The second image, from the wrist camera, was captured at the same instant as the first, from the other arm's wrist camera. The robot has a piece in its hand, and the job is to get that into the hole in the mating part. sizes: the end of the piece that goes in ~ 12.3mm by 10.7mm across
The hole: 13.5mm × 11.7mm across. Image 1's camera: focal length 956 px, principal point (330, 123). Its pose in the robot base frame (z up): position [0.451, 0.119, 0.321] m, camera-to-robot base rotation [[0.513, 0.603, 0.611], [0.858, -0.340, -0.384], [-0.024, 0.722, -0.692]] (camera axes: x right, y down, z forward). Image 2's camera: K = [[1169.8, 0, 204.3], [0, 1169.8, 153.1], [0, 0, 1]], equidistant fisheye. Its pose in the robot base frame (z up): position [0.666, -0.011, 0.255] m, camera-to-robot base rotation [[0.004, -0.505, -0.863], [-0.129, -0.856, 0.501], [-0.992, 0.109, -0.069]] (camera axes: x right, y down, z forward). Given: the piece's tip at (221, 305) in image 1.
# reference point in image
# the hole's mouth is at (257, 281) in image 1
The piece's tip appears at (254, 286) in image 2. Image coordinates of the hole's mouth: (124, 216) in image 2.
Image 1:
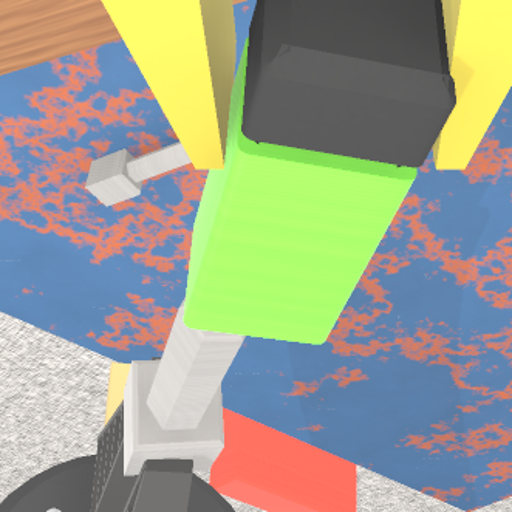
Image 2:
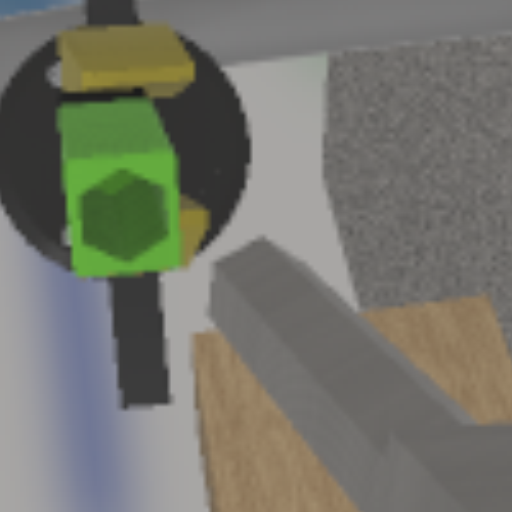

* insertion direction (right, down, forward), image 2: [-0.14, -0.26, 0.96]
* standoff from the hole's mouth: 2.8 cm
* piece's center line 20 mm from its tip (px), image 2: (319, 357)
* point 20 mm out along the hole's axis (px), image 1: (227, 357)
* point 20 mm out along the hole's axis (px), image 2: (137, 268)
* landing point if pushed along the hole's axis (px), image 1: (260, 197)
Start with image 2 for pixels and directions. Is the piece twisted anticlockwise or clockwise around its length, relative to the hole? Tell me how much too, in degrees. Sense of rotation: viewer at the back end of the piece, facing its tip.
9° clockwise
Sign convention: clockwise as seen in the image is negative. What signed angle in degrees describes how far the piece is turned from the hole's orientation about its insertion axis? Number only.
-9
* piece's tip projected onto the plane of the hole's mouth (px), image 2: (215, 210)
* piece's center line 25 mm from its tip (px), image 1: (197, 358)
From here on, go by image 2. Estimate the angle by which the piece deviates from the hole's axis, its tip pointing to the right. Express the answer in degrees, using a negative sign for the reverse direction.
-8
